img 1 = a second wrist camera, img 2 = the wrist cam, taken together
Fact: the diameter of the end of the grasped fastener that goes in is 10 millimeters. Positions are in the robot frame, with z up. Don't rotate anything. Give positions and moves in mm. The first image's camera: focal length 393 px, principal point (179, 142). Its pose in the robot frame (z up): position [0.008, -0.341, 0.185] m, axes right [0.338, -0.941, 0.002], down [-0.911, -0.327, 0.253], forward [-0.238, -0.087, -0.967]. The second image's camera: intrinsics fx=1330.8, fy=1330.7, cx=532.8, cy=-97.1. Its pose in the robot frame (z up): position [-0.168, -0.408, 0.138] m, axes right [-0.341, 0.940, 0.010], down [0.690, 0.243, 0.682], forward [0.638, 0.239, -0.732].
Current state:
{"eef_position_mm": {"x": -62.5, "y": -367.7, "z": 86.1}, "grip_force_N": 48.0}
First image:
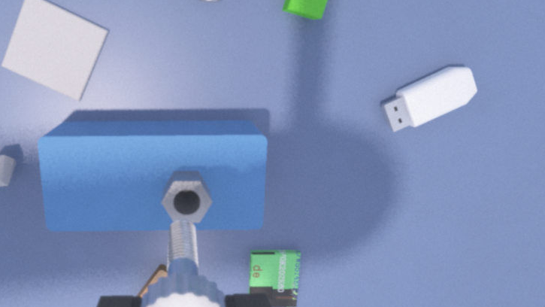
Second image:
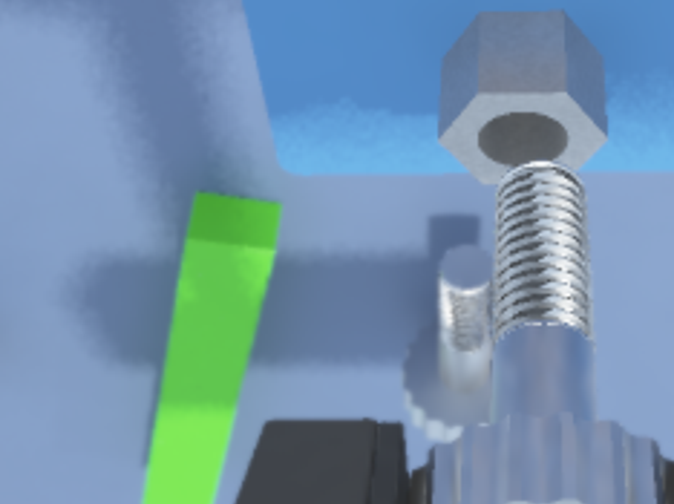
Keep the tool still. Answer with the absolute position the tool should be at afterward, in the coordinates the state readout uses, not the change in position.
{"x": -62.5, "y": -367.7, "z": 86.1}
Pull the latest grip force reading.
48.0 N
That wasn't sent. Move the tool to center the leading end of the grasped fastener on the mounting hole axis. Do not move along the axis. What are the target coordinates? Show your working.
Now at {"x": -62.5, "y": -367.7, "z": 86.1}
Move by {"x": 6.2, "y": 0.2, "z": 0.0}
x: -62.5 + 6.2 = -56.3
y: -367.7 + 0.2 = -367.5
z: 86.1 + 0.0 = 86.1
Final answer: {"x": -56.3, "y": -367.5, "z": 86.1}
